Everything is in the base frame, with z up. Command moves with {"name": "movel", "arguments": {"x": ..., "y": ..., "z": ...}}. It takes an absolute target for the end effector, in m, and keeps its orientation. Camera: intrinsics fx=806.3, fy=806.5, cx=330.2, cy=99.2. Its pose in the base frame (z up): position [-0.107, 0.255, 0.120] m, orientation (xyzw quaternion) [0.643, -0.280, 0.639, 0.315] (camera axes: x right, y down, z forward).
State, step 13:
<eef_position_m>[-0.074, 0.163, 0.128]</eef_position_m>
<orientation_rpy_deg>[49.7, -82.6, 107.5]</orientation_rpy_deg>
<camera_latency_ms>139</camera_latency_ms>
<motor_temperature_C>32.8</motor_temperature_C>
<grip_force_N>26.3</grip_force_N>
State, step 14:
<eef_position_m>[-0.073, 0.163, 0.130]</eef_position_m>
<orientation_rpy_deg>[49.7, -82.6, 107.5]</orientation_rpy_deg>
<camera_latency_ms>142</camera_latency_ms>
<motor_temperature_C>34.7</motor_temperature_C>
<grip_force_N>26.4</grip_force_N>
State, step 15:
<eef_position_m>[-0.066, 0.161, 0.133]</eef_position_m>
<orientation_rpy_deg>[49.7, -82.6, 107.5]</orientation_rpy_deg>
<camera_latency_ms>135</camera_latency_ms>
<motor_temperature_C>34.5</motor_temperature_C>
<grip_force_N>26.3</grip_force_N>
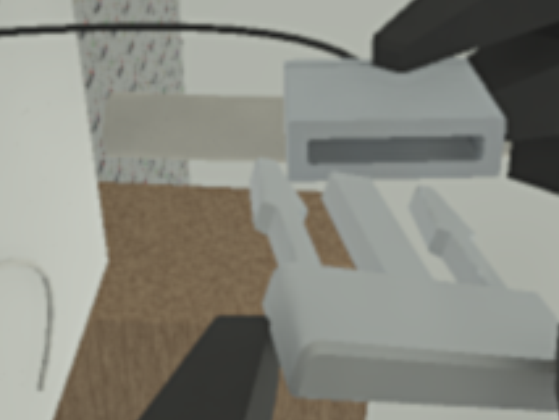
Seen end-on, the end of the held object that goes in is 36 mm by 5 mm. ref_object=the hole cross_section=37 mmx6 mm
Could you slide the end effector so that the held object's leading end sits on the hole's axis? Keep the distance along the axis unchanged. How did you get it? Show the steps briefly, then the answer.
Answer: Now at [-0.066, 0.161, 0.133]
Move by [-0.003, -0.008, 0.014]
x: -0.066 - 0.003 = -0.069
y: 0.161 - 0.008 = 0.153
z: 0.133 + 0.014 = 0.147
Answer: {"name": "movel", "arguments": {"x": -0.069, "y": 0.153, "z": 0.147}}
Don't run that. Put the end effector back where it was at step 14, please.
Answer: {"name": "movel", "arguments": {"x": -0.073, "y": 0.163, "z": 0.130}}
